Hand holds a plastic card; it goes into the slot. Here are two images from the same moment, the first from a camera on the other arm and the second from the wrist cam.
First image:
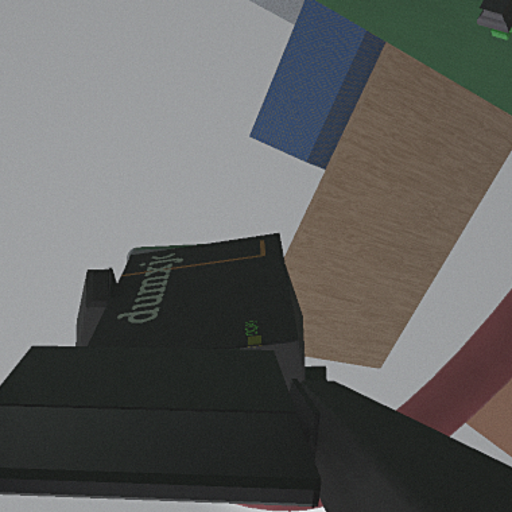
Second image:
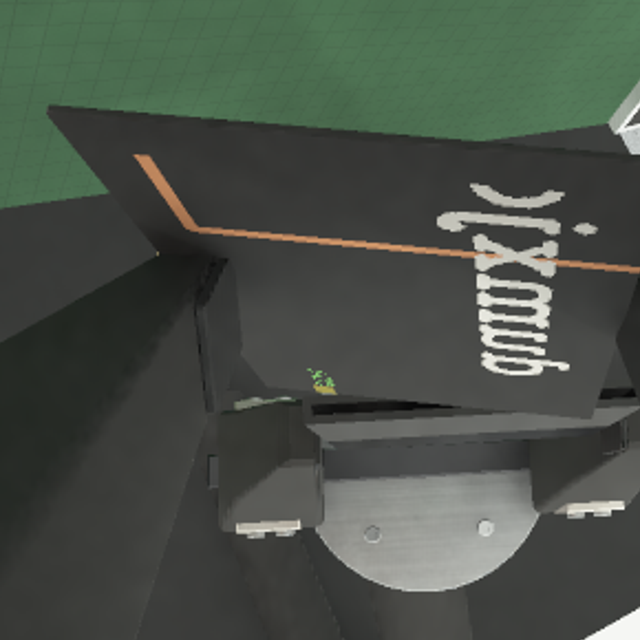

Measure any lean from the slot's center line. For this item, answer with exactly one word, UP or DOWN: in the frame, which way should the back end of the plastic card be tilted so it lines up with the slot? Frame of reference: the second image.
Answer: DOWN
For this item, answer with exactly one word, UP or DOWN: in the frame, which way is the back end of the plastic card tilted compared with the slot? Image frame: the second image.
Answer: UP
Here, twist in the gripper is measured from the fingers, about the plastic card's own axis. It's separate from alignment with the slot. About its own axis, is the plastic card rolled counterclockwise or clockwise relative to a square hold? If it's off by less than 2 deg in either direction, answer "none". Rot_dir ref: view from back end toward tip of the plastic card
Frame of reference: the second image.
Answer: clockwise
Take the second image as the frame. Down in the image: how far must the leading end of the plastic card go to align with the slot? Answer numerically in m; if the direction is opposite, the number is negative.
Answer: -0.0004
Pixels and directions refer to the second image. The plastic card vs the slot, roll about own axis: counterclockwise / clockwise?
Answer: clockwise
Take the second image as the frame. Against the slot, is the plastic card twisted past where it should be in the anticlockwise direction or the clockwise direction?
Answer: clockwise
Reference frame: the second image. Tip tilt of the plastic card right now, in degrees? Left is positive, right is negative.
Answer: -4°
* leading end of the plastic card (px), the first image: [184, 353]
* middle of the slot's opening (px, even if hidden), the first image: [151, 357]
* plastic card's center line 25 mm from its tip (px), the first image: [191, 312]
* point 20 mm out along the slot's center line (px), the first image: [156, 333]
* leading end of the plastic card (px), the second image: [428, 400]
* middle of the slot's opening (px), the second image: [475, 401]
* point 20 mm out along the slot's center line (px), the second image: [480, 385]
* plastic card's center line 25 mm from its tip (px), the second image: [415, 354]
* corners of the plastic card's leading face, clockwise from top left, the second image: [276, 382], [583, 413], [582, 419], [275, 387]
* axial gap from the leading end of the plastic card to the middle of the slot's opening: 0.0033 m
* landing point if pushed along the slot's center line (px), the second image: [428, 403]
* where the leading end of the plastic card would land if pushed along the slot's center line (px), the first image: [184, 357]
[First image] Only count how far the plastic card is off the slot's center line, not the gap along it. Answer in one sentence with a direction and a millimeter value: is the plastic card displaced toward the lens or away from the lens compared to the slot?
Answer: It is displaced 1.0 mm toward the lens.
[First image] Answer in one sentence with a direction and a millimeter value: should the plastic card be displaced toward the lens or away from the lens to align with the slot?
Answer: It should be displaced 1.0 mm away from the lens.
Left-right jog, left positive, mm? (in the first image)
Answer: 7.9 mm
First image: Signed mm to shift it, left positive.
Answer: 7.9 mm
